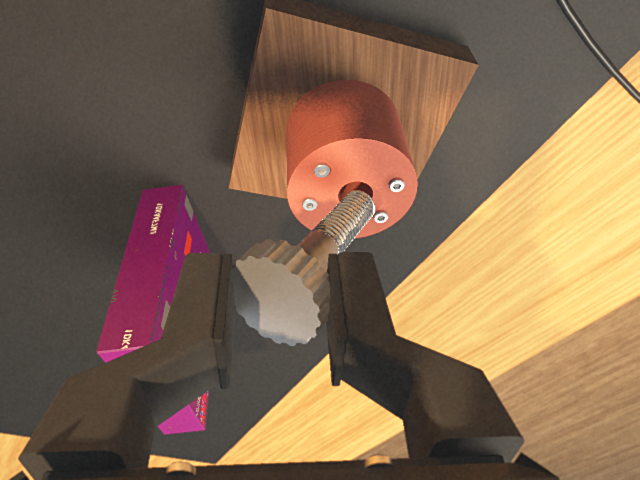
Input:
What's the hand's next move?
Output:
Tilt the gripped screw's back end 28 deg right and 18 deg away from the camera, pivoting on its tip. Move the gripped screw 1.0 mm left and 4.2 mm away from the camera. Then slide it straight in.
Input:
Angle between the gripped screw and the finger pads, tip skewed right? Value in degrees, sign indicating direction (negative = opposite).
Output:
+31
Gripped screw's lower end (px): [360, 205]
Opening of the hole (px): [355, 195]
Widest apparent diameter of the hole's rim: 35 px
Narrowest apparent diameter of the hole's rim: 26 px
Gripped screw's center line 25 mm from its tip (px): [328, 240]
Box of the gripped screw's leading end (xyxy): [345, 190, 375, 219]
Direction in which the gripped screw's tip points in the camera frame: [0.45, -0.49, 0.74]
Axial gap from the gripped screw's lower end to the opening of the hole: 10.2 mm
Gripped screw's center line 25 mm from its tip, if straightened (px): [368, 258]
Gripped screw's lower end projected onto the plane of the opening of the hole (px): [357, 186]
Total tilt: 33 deg
